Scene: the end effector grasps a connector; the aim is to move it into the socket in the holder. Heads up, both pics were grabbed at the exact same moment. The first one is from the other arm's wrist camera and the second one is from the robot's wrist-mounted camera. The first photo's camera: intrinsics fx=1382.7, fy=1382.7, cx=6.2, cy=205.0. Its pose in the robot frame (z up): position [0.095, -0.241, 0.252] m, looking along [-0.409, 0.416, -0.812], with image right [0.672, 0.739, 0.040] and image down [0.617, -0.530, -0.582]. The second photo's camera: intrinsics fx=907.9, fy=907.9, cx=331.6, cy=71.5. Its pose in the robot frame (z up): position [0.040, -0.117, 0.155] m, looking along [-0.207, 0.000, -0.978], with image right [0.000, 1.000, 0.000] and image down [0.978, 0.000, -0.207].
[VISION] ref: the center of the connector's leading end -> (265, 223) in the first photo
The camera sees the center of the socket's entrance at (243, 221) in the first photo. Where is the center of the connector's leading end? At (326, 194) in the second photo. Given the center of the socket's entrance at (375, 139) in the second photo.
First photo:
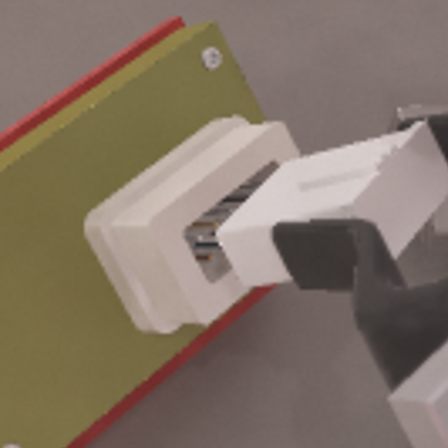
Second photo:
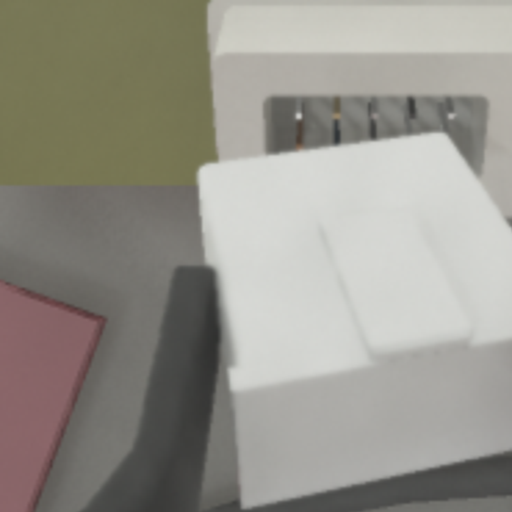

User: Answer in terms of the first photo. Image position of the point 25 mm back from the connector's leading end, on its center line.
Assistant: (394, 195)
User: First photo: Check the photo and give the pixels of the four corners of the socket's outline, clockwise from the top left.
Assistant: (180, 231), (275, 157), (302, 211), (210, 286)
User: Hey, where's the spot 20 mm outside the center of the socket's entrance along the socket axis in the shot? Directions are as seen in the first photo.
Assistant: (320, 217)
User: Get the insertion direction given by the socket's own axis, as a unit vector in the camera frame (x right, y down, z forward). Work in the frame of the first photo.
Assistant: [-0.47, 0.04, 0.88]
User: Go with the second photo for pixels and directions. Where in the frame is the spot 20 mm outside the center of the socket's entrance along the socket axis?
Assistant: (384, 260)
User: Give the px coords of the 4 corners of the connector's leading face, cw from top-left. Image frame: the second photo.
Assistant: (196, 163), (448, 129), (442, 221), (204, 259)
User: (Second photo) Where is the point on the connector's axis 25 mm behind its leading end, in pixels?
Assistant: (409, 391)
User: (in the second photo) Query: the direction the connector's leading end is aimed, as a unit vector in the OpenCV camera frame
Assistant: [-0.24, -0.45, 0.86]
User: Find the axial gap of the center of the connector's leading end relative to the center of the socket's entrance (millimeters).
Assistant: 13.3 mm
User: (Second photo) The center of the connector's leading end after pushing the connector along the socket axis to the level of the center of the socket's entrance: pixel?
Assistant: (327, 120)
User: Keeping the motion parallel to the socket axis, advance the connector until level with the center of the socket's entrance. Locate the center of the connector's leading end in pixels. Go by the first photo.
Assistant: (216, 225)
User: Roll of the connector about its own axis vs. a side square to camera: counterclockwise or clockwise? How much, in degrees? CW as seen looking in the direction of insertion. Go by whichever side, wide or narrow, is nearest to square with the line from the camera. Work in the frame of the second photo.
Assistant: clockwise, 18.2°
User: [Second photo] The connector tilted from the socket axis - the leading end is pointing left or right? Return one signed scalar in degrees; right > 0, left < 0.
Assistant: -14.1
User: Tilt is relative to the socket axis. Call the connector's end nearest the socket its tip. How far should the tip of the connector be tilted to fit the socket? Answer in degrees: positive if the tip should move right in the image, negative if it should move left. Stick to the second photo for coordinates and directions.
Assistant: +14.1°
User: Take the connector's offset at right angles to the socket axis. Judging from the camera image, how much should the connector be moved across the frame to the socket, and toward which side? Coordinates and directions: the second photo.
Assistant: 5.2 mm toward the right
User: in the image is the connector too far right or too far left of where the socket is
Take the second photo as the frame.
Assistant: too far left
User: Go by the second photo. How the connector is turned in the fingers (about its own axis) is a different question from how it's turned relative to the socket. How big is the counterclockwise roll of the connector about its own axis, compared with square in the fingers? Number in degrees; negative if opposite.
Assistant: 0.1
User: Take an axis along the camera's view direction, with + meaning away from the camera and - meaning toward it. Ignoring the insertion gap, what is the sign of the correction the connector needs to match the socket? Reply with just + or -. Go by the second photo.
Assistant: +
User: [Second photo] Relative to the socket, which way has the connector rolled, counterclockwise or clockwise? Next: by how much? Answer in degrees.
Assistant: 0.0°
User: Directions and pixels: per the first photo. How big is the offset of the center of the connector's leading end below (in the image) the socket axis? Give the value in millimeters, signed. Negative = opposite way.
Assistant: 0.6
